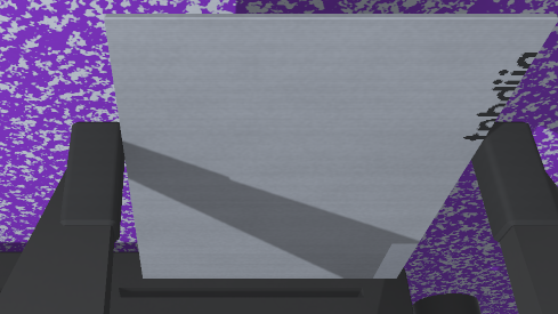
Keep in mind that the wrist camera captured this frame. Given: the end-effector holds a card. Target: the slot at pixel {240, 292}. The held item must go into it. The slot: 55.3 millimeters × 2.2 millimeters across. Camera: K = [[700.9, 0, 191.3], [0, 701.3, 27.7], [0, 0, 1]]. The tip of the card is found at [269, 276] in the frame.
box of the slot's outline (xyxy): [118, 287, 363, 297]
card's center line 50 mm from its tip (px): [296, 162]
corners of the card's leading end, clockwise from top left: [149, 274], [388, 274], [389, 278], [149, 278]
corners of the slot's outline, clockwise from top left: [119, 287], [361, 287], [363, 297], [118, 297]
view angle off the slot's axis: 19°
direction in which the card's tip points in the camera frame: [0.00, 0.64, 0.77]
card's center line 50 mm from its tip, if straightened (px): [296, 162]
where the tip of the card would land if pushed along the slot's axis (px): [265, 293]
